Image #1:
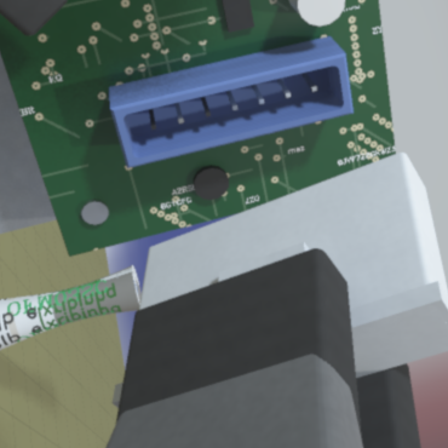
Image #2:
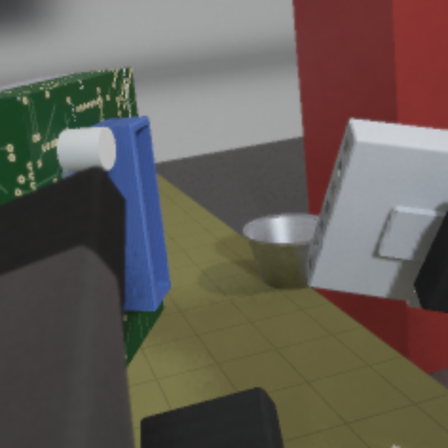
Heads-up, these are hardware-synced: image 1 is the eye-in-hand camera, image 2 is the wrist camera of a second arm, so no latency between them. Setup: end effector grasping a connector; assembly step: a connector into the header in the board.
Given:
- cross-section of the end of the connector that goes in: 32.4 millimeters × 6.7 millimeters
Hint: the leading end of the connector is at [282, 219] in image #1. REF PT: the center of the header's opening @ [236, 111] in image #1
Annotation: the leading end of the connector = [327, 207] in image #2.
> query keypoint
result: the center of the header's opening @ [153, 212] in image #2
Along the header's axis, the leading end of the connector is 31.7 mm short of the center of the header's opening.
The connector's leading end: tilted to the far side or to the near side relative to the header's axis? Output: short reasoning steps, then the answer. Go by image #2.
If it were straight, the connector would be seen about 87° from end-on
It's seen about 103° from end-on
Its tail end leans 103 - 87 = 16° to the far side, so its leading end points to the near side
So: near side

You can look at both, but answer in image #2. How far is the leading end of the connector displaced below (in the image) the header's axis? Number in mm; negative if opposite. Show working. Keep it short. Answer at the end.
Leading end at [327, 207], header at [153, 212]
Gap along the axis ≈ 31.7 mm
Pushed straight in, it lands at [153, 211]
Its miss has a component of 0.7 px toward the top of the picture
Scale that way ≈ 5.26 px/mm
Offset = 0.7 / 5.26 = 0.1 mm
So: -0.1

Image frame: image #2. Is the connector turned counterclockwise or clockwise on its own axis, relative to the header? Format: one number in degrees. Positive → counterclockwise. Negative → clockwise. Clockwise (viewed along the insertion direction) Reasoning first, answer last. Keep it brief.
Across its leading end, its midline runs from [306, 274] to [352, 127]
Matched to the header, that would run from [310, 293] to [345, 115]
So it's rolled about 20° counterclockwise
So: 20

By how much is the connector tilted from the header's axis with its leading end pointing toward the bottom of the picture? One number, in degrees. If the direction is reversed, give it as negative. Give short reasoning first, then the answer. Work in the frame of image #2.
Leading end at [327, 207]
10 mm back along its center line: [386, 215]
If it were straight, that would be at [390, 206]
The difference has a component of 9.5 px toward the bottom of the picture
At about 5.99 px/mm, that's 9.5 / 5.99 = 1.6 mm
Its tail end leans asin(1.6 / 10) = 9° that way, so its leading end points toward the top of the picture
So: -9
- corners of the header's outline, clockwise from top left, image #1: [121, 115], [338, 64], [344, 108], [134, 159]
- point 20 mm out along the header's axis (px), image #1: [261, 172]
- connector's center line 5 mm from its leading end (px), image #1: [282, 252]
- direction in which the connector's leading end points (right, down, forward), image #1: [0.00, -0.62, 0.78]
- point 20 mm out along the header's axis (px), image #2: [258, 210]
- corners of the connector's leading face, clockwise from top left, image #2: [348, 116], [355, 138], [307, 288], [304, 262]
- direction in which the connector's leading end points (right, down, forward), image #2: [-0.99, -0.13, 0.09]
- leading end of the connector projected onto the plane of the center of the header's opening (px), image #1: [237, 111]

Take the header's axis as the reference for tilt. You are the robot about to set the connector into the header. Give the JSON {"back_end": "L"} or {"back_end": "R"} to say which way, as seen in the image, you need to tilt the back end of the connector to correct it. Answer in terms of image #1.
{"back_end": "R"}

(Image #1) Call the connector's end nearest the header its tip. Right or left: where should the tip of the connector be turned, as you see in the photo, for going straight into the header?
left

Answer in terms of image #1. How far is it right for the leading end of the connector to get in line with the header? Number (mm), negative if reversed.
-0.1
